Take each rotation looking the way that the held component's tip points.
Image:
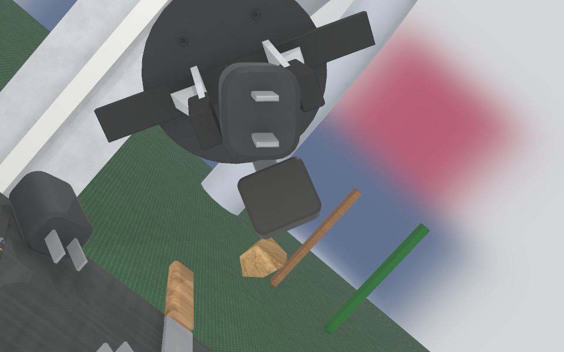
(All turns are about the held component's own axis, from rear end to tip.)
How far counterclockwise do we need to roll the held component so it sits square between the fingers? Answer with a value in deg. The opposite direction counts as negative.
-20
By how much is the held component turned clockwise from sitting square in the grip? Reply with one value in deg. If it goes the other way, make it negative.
-20
